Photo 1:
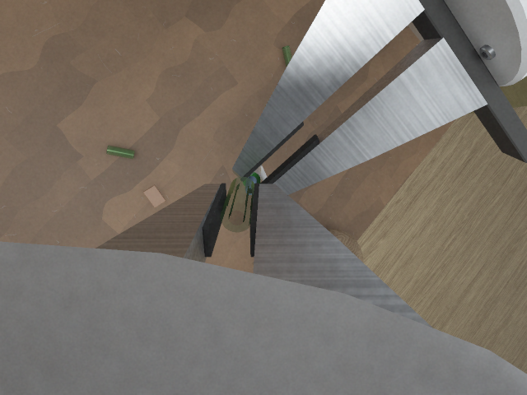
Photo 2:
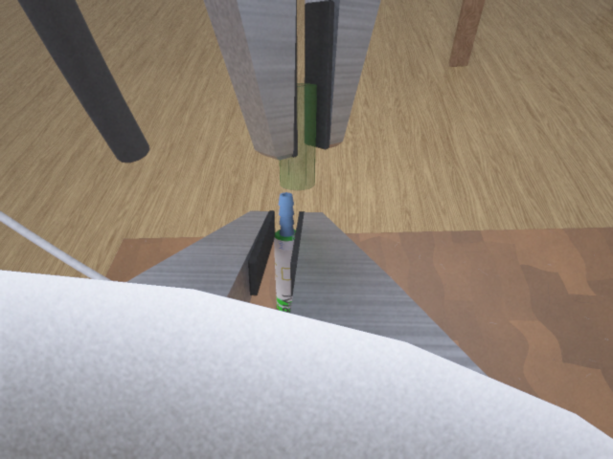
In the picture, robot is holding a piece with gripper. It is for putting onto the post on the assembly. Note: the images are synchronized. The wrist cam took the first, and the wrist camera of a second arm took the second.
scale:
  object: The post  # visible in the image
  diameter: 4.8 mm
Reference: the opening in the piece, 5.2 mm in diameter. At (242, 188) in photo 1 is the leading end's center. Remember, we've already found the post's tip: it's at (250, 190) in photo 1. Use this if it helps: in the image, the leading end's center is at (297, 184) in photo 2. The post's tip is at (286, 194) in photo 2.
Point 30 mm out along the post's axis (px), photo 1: (245, 223)
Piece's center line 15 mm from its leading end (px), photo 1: (239, 202)
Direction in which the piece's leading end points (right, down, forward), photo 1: [-0.01, -0.37, 0.93]
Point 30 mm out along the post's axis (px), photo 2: (283, 86)
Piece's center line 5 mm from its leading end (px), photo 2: (297, 168)
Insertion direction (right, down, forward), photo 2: [-0.01, 0.88, 0.47]
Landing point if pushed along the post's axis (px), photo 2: (297, 194)
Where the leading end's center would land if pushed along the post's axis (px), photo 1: (243, 186)
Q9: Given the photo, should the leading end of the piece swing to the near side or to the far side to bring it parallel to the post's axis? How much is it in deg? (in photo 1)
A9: 0°
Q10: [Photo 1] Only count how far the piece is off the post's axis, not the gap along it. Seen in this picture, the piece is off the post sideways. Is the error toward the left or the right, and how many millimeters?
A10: Toward the left, 3.1 mm
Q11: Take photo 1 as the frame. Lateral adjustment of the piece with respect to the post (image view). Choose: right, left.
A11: Right
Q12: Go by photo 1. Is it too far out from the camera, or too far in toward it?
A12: Too far in toward the camera, 1.5 mm.
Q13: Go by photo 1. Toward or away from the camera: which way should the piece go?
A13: Away from the camera
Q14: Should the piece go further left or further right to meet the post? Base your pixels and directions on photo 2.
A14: left
